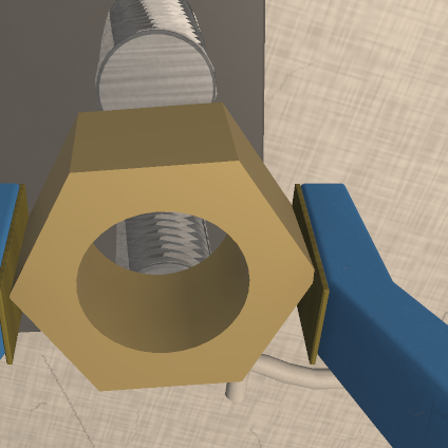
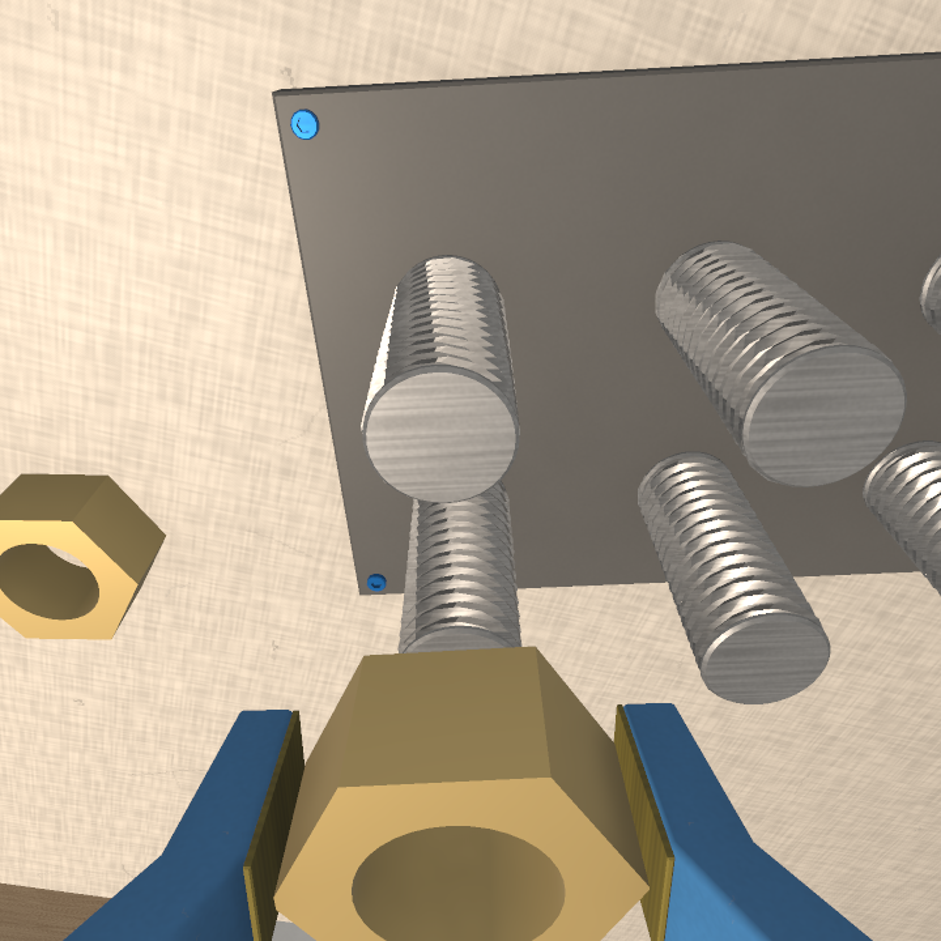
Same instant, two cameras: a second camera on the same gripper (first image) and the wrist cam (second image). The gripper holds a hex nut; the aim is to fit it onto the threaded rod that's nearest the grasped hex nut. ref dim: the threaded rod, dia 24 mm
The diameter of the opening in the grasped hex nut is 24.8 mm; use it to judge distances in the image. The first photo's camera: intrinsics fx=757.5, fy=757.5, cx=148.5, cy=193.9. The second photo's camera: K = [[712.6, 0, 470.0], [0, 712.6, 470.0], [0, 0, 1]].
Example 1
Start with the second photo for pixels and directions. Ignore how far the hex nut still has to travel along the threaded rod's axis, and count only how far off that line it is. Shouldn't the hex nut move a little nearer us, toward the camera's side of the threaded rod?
No
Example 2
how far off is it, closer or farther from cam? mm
closer, 13 mm
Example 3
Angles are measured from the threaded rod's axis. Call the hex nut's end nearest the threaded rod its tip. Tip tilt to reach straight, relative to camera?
5.1° toward the camera.
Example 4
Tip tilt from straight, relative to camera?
5.1° away from the camera.
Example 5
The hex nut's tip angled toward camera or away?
away
